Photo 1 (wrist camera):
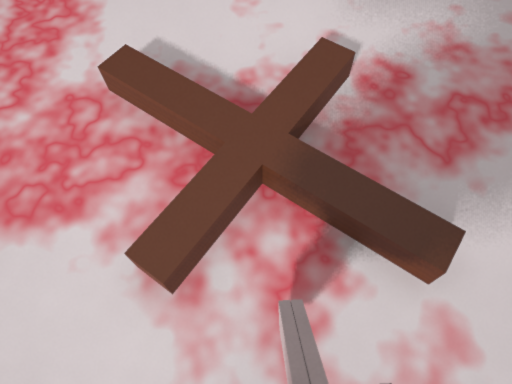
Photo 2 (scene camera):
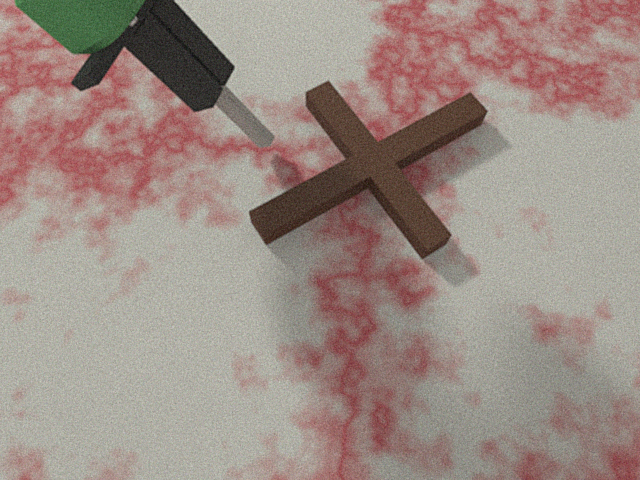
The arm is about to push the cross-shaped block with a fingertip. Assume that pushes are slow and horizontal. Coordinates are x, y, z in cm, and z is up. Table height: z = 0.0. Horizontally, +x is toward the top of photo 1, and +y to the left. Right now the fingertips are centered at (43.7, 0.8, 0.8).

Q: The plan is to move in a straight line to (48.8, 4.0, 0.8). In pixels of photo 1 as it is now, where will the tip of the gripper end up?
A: (202, 174)

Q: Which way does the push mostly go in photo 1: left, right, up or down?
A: up

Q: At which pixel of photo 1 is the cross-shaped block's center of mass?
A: (257, 148)

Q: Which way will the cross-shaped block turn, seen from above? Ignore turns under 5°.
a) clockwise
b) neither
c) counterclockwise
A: a
